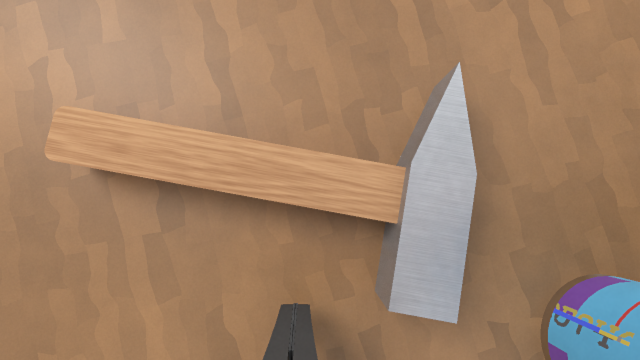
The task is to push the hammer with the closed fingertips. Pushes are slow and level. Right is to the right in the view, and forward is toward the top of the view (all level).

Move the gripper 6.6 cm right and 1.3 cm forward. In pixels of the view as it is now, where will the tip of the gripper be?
(427, 282)

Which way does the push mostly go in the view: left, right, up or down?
right

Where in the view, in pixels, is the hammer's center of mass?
(408, 205)

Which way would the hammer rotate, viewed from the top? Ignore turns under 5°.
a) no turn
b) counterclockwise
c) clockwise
b
